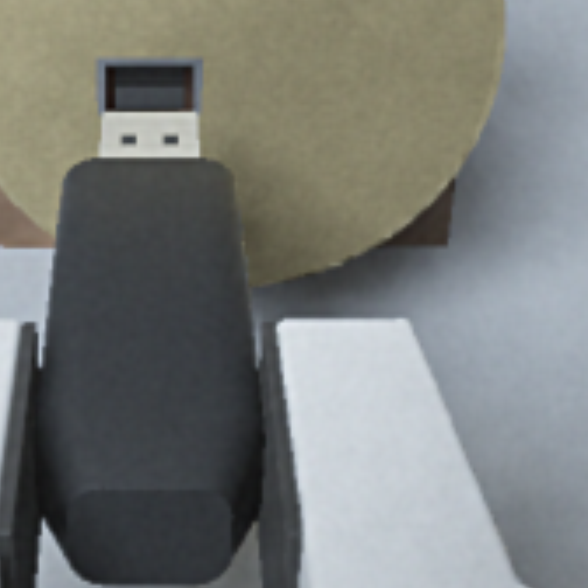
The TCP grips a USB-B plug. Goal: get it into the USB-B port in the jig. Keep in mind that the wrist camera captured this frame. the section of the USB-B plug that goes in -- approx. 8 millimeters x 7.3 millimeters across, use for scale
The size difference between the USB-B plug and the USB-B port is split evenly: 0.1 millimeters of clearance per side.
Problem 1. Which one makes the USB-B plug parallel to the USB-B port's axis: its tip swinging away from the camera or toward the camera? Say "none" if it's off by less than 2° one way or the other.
none
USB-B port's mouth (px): [149, 101]
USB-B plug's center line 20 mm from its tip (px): [149, 271]
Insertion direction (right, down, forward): [-0.01, -0.42, 0.91]
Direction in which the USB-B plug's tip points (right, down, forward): [-0.01, -0.42, 0.91]
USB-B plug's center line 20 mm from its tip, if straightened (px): [149, 271]
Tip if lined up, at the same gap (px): [149, 149]
